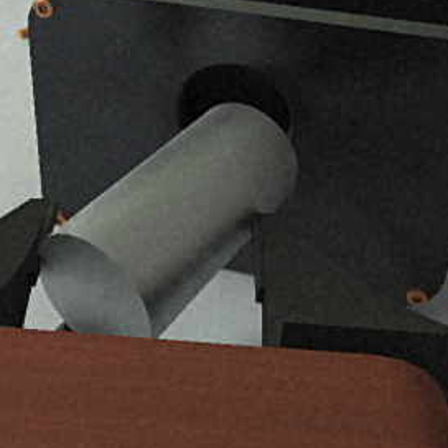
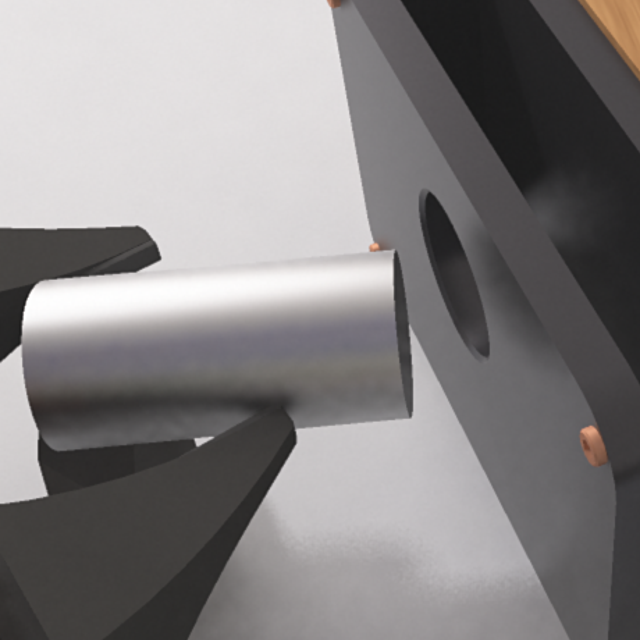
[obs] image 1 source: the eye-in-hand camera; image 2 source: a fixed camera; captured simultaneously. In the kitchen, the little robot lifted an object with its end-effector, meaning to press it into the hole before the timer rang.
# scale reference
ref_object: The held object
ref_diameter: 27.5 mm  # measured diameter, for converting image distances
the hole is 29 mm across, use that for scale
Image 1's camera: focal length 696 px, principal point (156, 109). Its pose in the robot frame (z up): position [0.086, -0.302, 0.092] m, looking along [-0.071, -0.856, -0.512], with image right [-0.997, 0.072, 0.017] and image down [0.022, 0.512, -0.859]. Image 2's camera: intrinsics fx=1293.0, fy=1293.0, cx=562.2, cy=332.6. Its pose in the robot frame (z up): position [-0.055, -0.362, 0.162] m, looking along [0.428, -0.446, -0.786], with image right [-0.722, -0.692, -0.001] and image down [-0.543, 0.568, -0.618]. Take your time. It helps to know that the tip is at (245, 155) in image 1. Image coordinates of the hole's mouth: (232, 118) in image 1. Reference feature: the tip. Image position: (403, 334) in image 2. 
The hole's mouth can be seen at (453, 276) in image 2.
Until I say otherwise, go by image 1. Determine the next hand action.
Tilt the object's back end 19° right and 6° closer to the camera, pivoting on its tip. Shift the object 6.1 mm left and 1.4 mm closer to the camera. Then push it straight in.
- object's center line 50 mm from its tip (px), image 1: (111, 278)
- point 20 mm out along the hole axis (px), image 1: (214, 162)
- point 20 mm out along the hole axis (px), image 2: (338, 317)
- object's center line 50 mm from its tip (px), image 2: (92, 362)
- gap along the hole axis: 11.2 mm
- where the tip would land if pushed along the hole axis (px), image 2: (467, 311)
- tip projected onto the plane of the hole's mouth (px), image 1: (253, 131)

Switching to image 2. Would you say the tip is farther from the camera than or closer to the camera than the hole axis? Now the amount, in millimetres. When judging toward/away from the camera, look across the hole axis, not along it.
closer, 1.4 mm

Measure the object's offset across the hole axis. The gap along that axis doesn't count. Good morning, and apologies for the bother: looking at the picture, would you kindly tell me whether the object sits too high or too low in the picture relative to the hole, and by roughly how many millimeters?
Too low, by 6.1 mm

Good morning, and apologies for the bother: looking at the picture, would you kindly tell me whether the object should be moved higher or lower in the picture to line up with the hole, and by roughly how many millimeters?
Higher, by 6.1 mm
